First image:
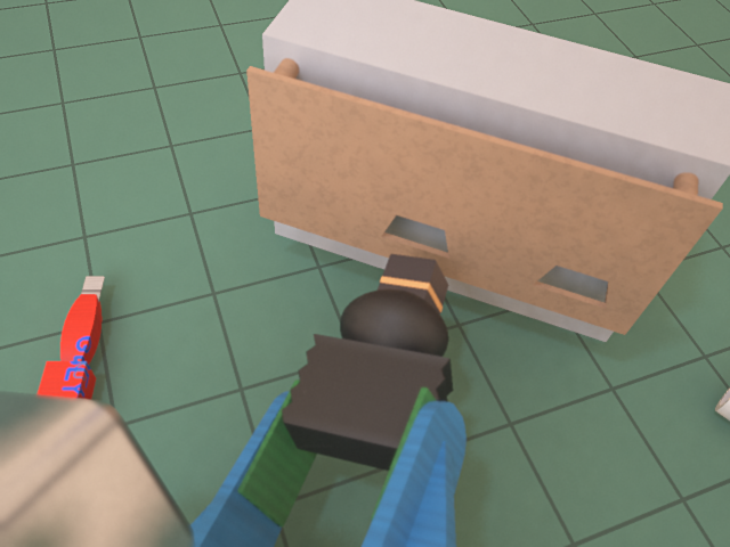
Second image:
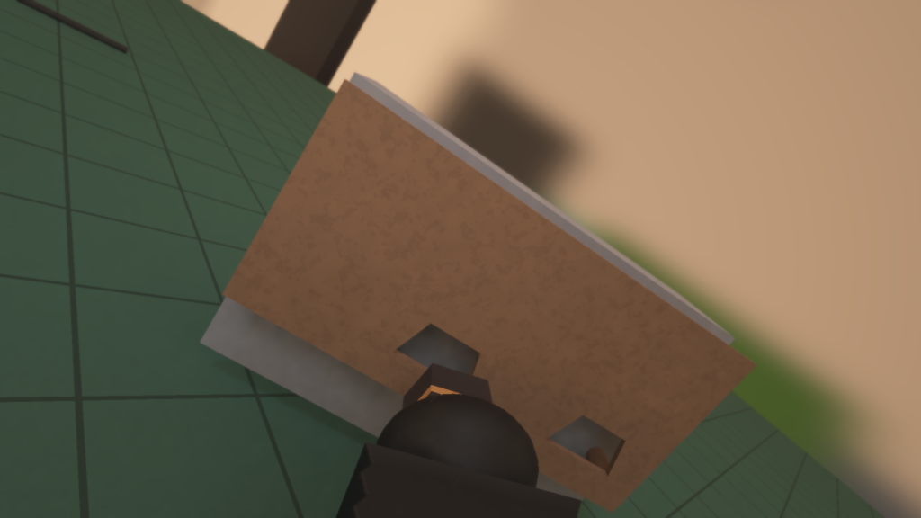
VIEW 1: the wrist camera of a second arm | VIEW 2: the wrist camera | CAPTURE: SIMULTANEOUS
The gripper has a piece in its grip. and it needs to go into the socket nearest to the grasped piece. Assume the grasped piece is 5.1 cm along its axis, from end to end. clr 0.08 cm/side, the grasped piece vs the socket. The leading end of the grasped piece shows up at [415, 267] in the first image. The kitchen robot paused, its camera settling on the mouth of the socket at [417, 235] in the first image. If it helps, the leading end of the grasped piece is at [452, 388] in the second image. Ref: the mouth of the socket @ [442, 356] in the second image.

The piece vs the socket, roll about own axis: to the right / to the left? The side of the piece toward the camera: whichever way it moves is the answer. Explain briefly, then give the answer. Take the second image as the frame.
Across its tip, its midline runs from [414, 377] to [488, 399]
Matched to the socket, that would run from [418, 370] to [484, 406]
So it's rolled about 13° to the left
Final answer: left

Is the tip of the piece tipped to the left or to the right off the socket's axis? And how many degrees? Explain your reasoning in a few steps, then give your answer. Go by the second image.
Tip at [452, 388]
20 mm back along its center line: [456, 462]
If it were straight, that would be at [452, 460]
The difference has a component of 4.1 px to the right
At about 6.25 px/mm, that's 4.1 / 6.25 = 0.7 mm
Its tail end leans asin(0.7 / 20) = 2° that way, so its tip points to the left
Final answer: 2 degrees left

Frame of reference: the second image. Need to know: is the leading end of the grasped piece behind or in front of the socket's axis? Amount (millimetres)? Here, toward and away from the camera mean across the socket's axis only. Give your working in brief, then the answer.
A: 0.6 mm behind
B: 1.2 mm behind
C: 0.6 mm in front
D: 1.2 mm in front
The second image: tip at [452, 388], socket at [442, 356]
The first image: tip at [415, 267], socket at [417, 235]
Let g be the gap along the axis, d the offset away from the second image's camera, and s the offset to the right in the second image
s ≈ 2.1 mm
In the second image it looks 6.3 mm out along the axis: 0.5 g + 0.87 d - 0.02 s = 6.3
In the first image it looks 7.9 mm out along the axis: 0.77 g + 0.49 d - 0.41 s = 7.9
Solving: g = 10.6 mm, d = 1.2 mm
Final answer: B
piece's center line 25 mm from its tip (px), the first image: [388, 348]
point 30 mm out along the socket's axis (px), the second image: [439, 451]
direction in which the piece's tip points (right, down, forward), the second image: [-0.05, -0.33, 0.94]
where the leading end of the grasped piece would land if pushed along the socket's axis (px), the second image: [451, 361]
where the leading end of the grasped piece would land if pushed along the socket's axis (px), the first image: [426, 238]

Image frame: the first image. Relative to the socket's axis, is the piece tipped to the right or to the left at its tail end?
right
